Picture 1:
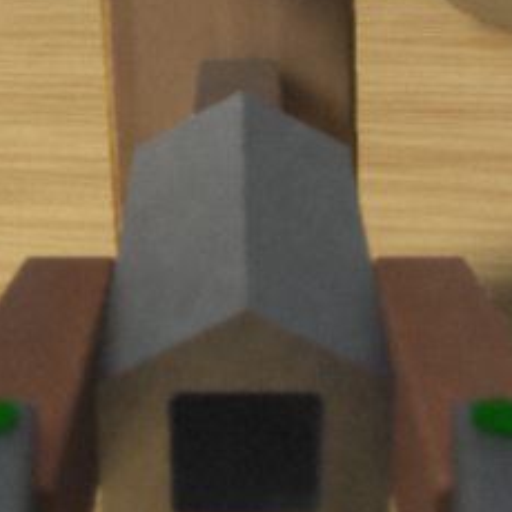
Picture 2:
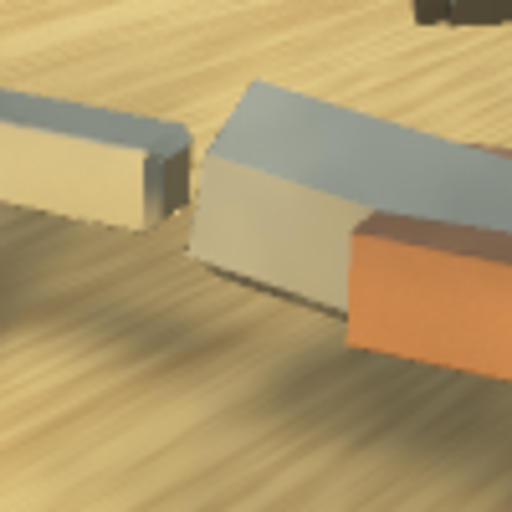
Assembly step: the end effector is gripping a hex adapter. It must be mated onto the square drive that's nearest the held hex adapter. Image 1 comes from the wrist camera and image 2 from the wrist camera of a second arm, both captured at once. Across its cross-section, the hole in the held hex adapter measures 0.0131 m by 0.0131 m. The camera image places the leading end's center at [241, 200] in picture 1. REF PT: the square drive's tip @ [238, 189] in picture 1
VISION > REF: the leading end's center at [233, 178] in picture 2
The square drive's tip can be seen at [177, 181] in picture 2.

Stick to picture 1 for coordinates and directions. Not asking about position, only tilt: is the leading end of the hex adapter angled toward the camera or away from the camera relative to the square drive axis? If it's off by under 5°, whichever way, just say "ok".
Toward

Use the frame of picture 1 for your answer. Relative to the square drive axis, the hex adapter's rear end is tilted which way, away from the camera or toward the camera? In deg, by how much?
Away, 7.1°

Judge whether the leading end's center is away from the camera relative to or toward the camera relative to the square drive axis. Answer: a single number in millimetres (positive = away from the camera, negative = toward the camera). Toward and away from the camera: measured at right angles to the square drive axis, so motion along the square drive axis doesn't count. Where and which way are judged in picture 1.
-1.9

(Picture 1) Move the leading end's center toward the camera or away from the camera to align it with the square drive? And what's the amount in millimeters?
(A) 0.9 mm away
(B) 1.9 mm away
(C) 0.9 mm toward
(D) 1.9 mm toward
B

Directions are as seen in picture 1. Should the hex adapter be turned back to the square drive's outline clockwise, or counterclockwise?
counterclockwise

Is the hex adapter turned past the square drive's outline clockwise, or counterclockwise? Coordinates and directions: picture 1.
clockwise
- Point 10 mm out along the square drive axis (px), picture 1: [238, 220]
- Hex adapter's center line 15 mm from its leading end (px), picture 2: [334, 212]
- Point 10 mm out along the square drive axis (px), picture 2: [243, 194]
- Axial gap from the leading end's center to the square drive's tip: 8.3 mm
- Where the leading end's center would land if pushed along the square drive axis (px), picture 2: [179, 167]
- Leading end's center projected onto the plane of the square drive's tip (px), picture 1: [241, 175]

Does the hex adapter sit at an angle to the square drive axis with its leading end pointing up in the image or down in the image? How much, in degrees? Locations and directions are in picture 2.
Up, 6.5°

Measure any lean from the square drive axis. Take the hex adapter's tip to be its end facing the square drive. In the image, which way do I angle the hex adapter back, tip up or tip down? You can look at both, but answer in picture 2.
Tip down
